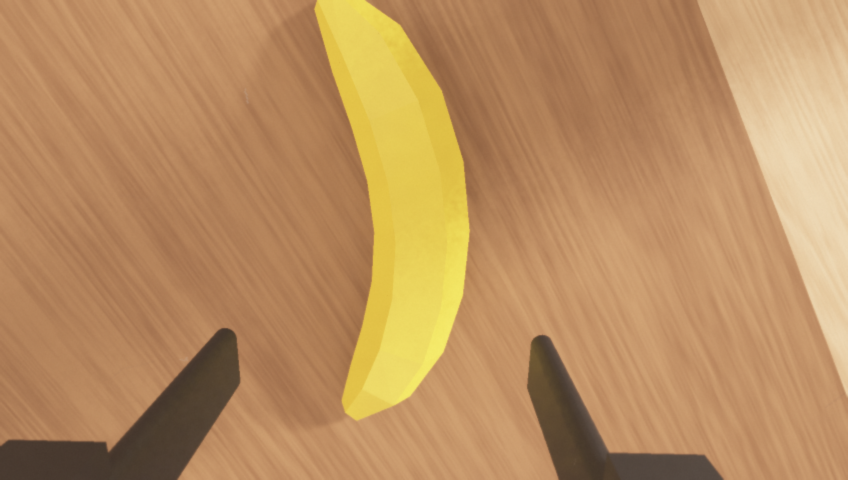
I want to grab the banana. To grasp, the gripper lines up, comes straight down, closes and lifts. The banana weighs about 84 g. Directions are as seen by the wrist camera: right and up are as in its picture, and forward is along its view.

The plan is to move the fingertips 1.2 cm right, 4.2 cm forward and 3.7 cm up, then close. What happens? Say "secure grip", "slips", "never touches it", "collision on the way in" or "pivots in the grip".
secure grip

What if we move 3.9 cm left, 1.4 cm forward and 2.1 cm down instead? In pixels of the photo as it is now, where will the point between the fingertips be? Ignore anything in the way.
[258, 418]

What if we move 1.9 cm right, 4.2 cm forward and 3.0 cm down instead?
[445, 416]

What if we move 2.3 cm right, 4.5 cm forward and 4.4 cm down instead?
[456, 453]

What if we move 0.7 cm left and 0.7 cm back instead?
[355, 367]
